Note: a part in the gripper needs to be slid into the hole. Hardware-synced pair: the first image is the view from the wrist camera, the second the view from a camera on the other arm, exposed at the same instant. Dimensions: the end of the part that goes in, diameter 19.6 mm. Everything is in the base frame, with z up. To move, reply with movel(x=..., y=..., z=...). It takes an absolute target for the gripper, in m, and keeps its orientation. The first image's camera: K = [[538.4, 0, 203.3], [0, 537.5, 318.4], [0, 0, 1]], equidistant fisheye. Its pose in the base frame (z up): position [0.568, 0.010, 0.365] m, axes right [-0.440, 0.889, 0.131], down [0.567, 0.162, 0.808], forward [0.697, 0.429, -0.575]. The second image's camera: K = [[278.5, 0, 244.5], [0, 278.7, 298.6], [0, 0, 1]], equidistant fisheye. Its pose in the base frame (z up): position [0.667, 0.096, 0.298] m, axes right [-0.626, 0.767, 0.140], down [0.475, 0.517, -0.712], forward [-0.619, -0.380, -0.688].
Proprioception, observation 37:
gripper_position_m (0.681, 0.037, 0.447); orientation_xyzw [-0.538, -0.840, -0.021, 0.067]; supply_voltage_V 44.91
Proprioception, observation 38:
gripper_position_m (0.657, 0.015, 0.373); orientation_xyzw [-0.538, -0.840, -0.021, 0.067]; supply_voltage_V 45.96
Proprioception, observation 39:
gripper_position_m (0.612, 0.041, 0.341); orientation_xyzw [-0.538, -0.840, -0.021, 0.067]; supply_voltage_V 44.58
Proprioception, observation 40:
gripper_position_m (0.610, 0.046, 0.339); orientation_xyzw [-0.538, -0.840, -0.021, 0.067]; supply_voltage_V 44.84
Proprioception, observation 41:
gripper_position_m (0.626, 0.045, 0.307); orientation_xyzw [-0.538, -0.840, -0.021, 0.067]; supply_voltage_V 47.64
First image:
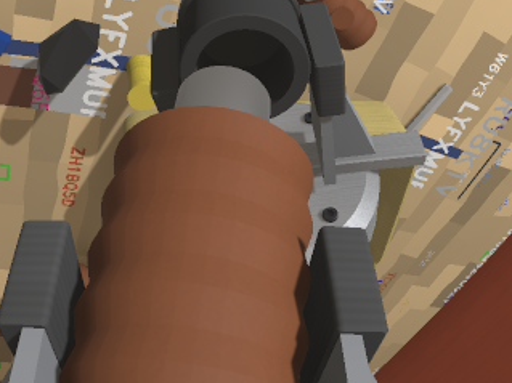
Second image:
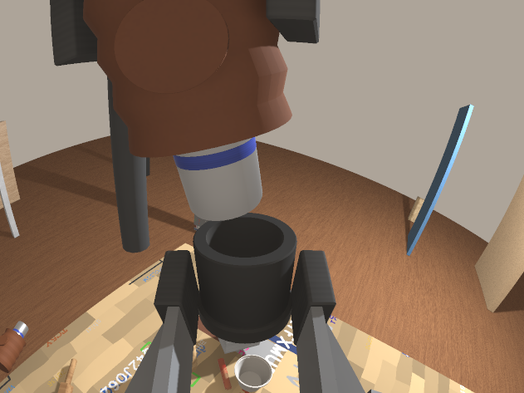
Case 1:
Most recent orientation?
[-0.538, -0.840, -0.021, 0.067]
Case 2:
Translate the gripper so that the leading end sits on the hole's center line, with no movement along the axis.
movel(x=0.623, y=0.049, z=0.308)
